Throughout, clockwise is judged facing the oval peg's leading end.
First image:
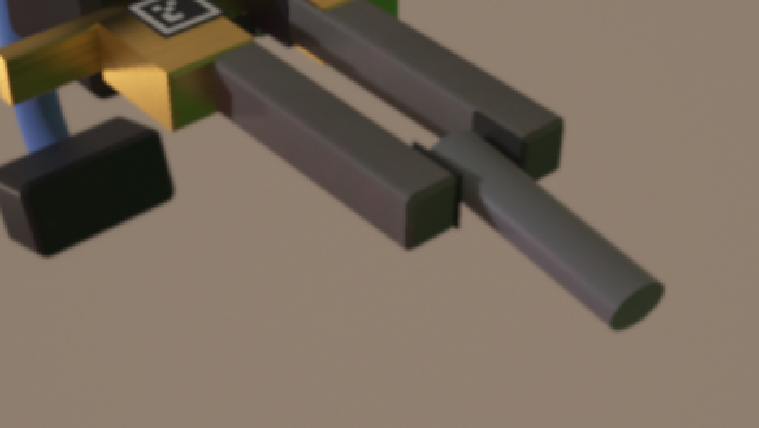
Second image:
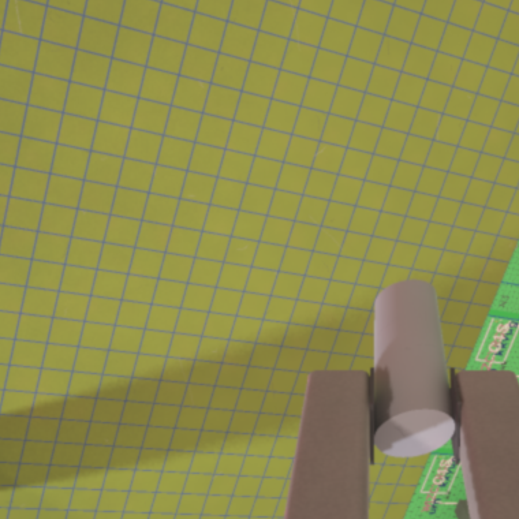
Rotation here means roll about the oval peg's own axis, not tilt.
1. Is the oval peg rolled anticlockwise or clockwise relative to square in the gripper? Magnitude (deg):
20.3° clockwise
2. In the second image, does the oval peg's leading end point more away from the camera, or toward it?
away
